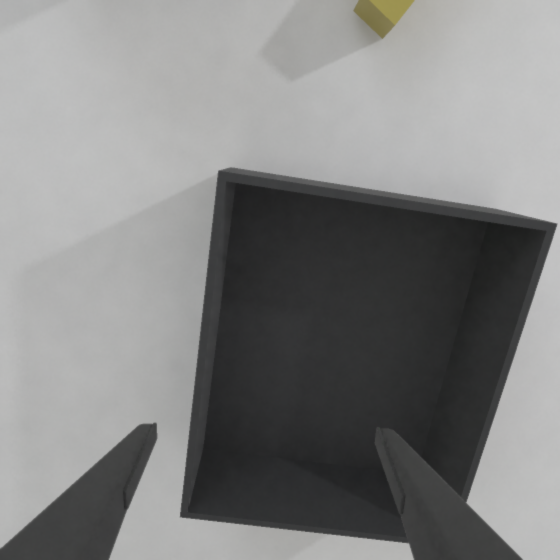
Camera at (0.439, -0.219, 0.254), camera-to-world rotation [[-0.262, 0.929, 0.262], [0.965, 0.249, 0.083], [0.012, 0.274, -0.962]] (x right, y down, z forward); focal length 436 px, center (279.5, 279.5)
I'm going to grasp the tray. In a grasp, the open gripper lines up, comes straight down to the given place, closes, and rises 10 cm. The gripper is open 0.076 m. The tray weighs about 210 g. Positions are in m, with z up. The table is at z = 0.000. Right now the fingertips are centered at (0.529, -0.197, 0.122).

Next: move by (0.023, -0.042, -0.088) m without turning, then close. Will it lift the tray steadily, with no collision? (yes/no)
yes

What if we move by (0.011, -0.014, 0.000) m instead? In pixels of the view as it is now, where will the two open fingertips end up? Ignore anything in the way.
(112, 447) and (328, 452)

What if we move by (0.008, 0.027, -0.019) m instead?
(233, 432) and (422, 436)

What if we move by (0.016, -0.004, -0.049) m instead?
(169, 392) and (333, 396)

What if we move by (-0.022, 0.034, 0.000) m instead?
(269, 398) and (490, 403)
